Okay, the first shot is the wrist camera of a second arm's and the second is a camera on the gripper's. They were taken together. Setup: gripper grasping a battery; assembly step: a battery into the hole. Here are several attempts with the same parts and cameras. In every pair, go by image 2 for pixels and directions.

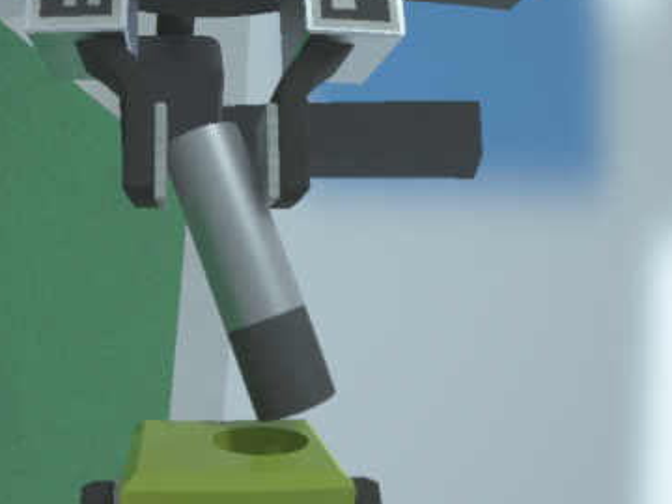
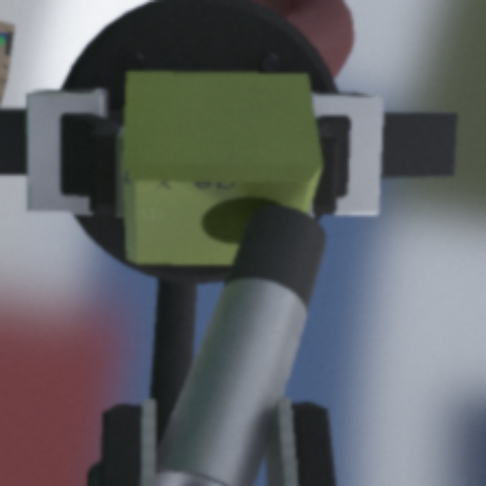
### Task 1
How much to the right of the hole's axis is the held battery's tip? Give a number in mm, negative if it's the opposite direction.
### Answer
7
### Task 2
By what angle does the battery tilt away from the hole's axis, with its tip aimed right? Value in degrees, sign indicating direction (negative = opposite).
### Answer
18
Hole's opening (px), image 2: (245, 221)

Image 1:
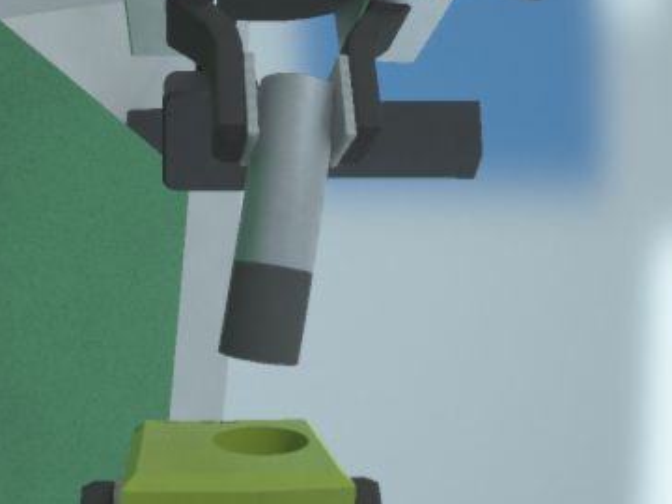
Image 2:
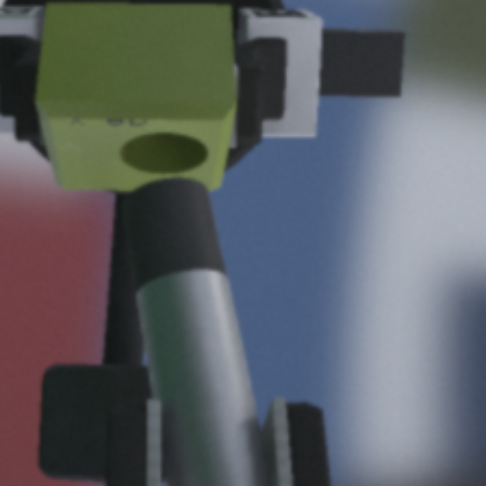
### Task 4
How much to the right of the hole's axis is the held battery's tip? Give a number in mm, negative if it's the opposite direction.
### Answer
0
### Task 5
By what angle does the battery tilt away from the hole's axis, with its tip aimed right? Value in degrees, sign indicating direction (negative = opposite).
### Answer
-9
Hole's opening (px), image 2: (164, 154)

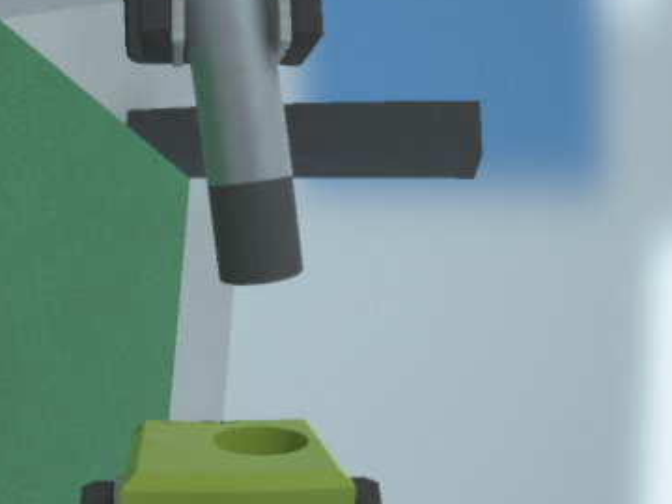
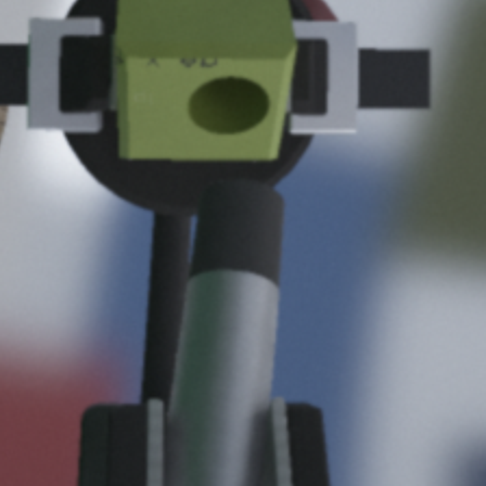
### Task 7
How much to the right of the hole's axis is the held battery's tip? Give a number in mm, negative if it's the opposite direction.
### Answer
1
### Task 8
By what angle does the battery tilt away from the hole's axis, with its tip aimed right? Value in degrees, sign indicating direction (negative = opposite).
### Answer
9
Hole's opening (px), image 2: (228, 106)

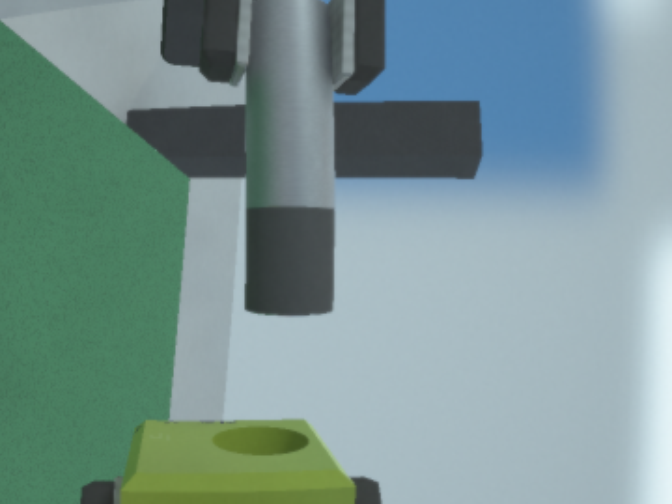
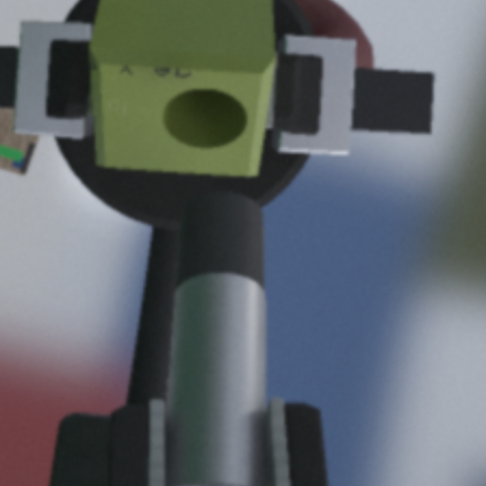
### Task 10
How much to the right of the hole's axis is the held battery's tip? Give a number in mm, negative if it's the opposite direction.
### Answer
4
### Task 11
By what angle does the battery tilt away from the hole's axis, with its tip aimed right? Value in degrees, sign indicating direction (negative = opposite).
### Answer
0
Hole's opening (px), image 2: (205, 119)

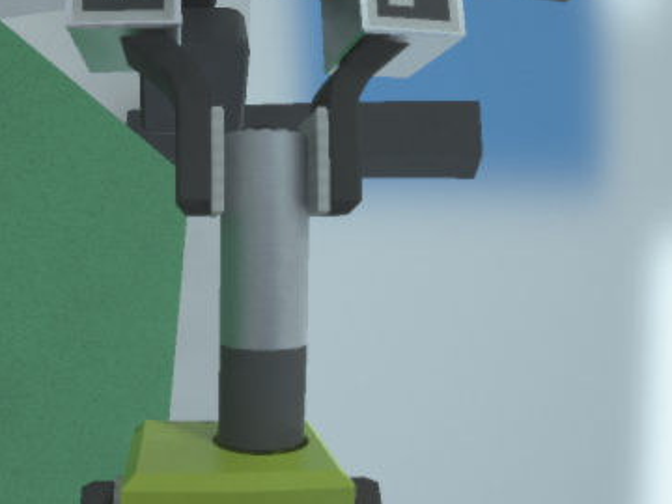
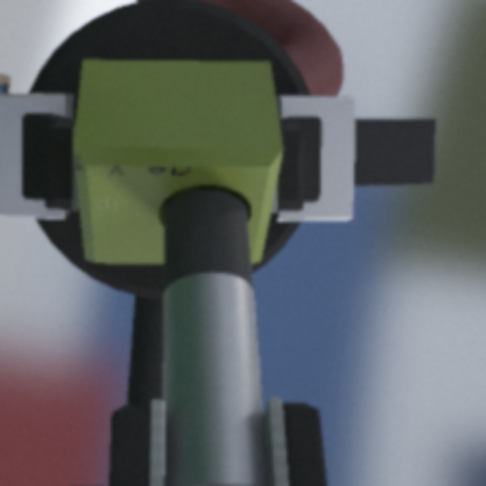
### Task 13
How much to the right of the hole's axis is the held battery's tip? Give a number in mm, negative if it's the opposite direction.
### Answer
0
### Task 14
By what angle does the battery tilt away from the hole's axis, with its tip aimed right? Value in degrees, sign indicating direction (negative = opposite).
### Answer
0
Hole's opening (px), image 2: (205, 214)
